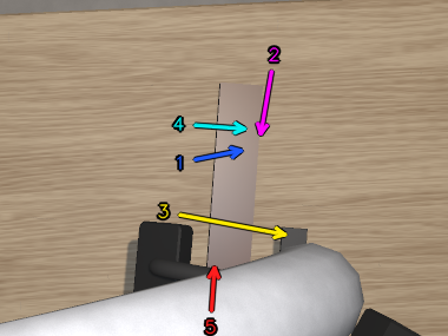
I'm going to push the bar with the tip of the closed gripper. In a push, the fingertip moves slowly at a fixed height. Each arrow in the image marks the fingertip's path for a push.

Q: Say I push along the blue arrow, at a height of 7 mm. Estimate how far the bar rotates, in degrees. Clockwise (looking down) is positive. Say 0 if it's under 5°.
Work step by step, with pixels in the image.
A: The push goes from (195, 159) to (240, 150).
In the image, it goes mostly right.
The center of mass is at (233, 188).
The push's line passes above the center of mass.
Pushing right, above the center of mass, turns it clockwise.
Answer: 16
